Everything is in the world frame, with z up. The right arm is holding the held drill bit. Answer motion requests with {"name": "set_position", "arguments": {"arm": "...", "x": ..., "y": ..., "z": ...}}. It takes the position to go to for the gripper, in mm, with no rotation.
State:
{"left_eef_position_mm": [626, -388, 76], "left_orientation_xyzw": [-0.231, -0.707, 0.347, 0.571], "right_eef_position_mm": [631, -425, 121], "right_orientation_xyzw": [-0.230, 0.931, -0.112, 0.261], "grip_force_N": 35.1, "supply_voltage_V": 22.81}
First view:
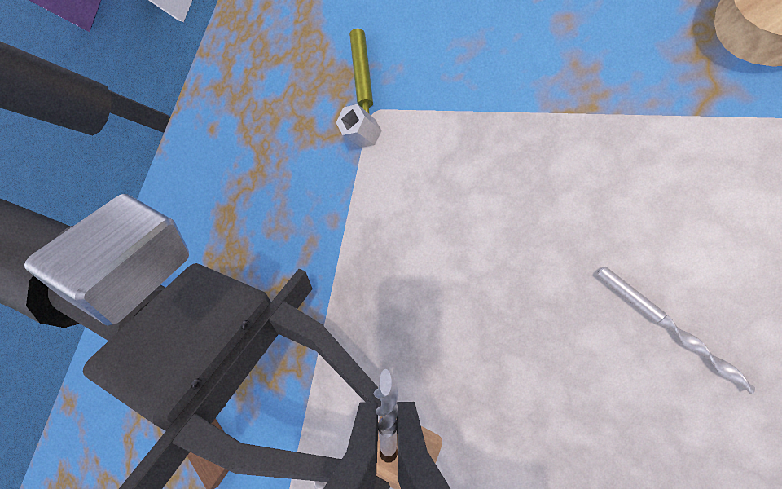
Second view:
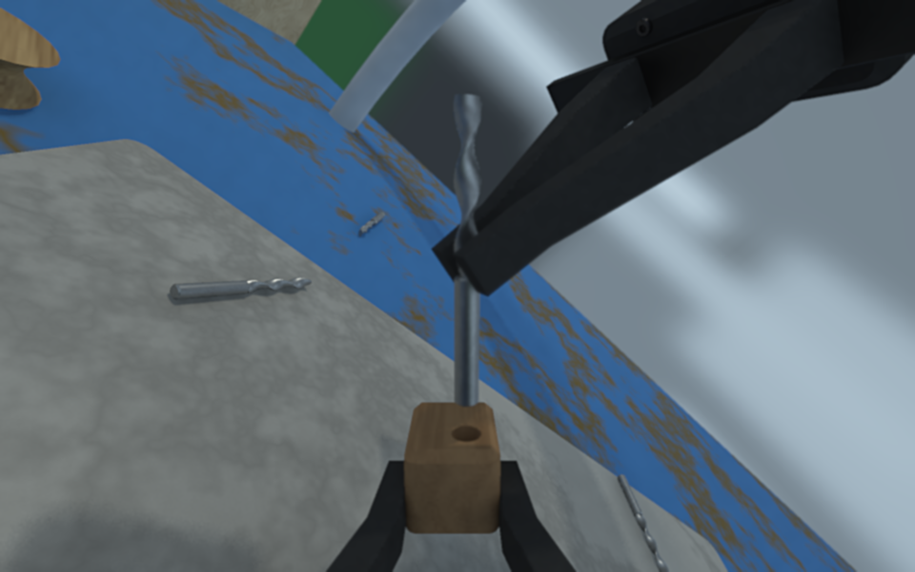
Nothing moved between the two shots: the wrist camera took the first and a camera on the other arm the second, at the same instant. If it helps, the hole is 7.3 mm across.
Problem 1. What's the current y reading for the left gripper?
-388 mm

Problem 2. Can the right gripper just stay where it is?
{"name": "set_position", "arguments": {"arm": "right", "x": 631, "y": -425, "z": 121}}
